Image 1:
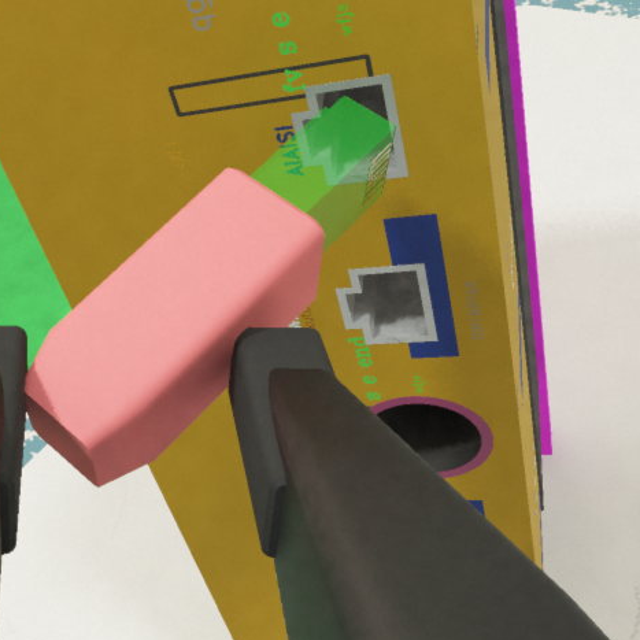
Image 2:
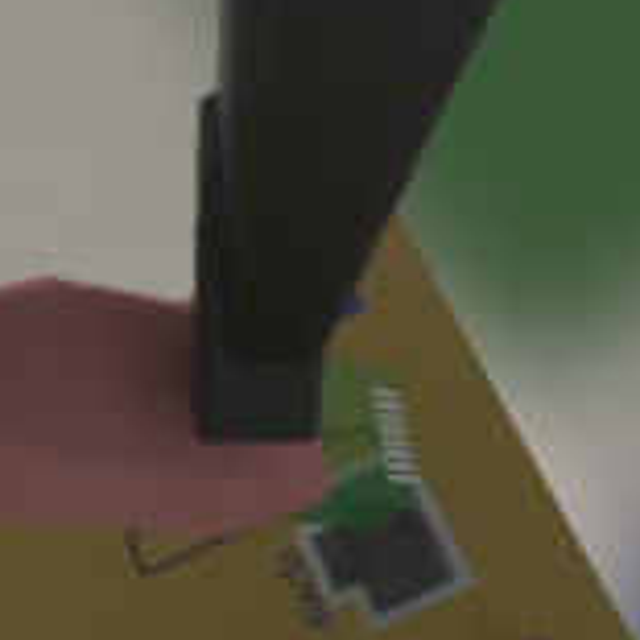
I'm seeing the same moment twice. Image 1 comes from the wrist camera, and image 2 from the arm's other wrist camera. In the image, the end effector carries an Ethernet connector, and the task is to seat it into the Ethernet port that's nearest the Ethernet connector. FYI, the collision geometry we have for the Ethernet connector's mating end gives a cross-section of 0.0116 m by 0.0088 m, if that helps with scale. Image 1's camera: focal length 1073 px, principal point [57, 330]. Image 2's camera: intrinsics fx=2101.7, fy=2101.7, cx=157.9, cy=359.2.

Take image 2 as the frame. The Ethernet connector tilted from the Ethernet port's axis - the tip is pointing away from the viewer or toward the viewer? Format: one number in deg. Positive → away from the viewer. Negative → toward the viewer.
+7
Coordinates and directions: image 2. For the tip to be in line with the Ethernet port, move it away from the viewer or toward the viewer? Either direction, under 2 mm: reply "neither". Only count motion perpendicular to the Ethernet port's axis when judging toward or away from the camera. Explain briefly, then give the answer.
Image 2: tip at [377, 449], Ethernet port at [387, 535]
Image 1: tip at [364, 145], Ethernet port at [357, 132]
Let g be the gap along the axis, d the offset away from image 2's camera, and s the offset to the right in image 2
s ≈ 1.5 mm
In image 2 it looks 6.8 mm out along the axis: 0.4 g + 0.92 d - 0.01 s = 6.8
In image 1 it looks 1.3 mm out along the axis: 0.6 g - 0.79 d - 0.1 s = 1.3
Solving: g = 7.7 mm, d = 4.0 mm
=> toward
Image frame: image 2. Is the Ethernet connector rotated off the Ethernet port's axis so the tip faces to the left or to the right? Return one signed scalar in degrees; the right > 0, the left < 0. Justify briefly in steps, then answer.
Tip at [377, 449]
30 mm back along its center line: [118, 413]
If it were straight, that would be at [319, 266]
The difference has a component of 238.9 px to the left
At about 14.34 px/mm, that's 238.9 / 14.34 = 16.7 mm
Its rear end leans asin(16.7 / 30) = 34° that way, so its tip points to the right
=> +34
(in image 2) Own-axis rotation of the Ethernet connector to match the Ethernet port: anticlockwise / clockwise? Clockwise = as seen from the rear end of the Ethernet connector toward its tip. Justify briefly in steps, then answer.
Across its tip, its midline runs from [366, 381] to [389, 519]
Matched to the Ethernet port, that would run from [348, 392] to [408, 508]
So it's rolled about 20° clockwise
=> anticlockwise
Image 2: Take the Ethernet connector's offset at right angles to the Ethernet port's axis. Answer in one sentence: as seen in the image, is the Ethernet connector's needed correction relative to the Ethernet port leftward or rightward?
Its needed correction is leftward.
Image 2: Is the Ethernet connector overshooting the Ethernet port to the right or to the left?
right
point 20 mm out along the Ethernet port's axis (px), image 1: [343, 250]
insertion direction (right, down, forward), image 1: [0.25, -0.73, 0.64]
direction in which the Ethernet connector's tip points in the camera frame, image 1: [0.71, -0.65, 0.27]
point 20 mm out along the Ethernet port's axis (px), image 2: [352, 432]
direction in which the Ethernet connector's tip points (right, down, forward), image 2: [0.69, 0.12, 0.72]
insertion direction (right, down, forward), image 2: [0.22, 0.46, 0.86]
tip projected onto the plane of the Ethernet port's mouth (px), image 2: [390, 487]
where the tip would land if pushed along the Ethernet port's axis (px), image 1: [369, 103]
